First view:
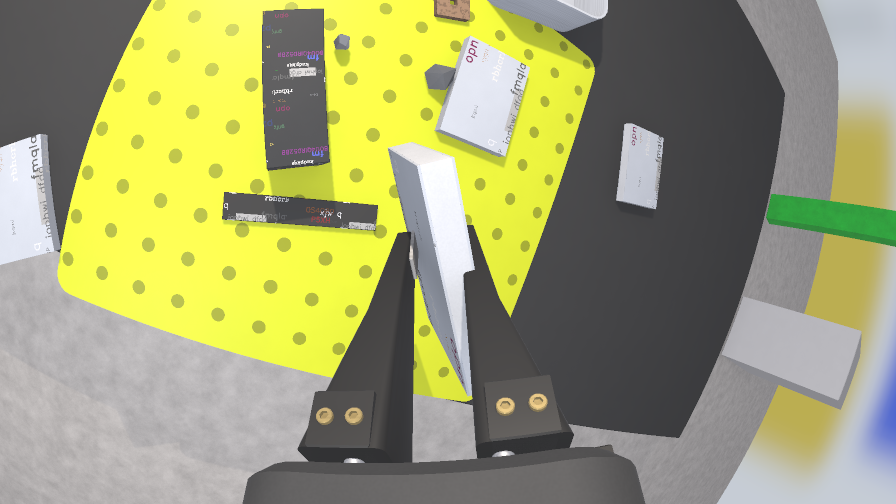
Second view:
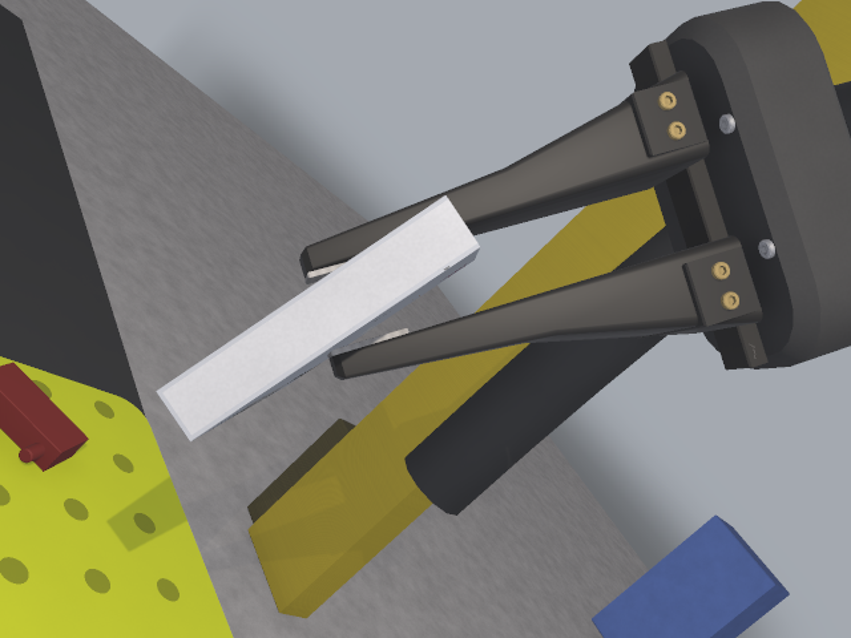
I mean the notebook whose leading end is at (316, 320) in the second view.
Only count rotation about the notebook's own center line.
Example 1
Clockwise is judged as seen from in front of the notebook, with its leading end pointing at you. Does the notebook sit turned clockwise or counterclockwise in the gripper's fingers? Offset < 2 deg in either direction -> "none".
Counterclockwise
